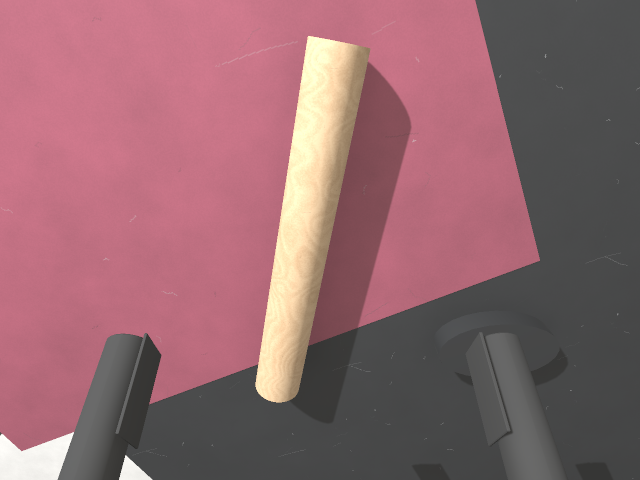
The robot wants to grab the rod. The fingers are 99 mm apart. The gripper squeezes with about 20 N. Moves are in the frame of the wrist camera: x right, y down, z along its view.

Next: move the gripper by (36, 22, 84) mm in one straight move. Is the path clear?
Yes

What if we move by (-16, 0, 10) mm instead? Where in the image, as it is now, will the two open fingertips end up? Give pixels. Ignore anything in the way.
(120, 336) and (415, 335)

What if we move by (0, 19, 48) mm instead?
(200, 359) and (430, 358)

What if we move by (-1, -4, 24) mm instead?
(177, 316) and (445, 315)

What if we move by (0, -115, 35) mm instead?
(190, 30) and (439, 32)

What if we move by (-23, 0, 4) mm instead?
(86, 341) and (394, 340)

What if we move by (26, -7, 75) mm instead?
(267, 290) and (468, 290)

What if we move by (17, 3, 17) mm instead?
(222, 341) and (501, 340)
